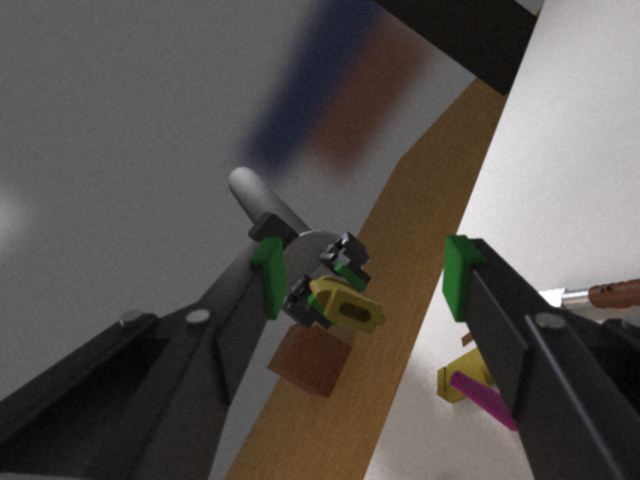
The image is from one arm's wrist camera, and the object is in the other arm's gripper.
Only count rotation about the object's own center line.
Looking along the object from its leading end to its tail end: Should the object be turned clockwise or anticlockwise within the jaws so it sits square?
Clockwise

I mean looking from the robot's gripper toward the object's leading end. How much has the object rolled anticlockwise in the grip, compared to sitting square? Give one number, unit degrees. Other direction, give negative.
-20
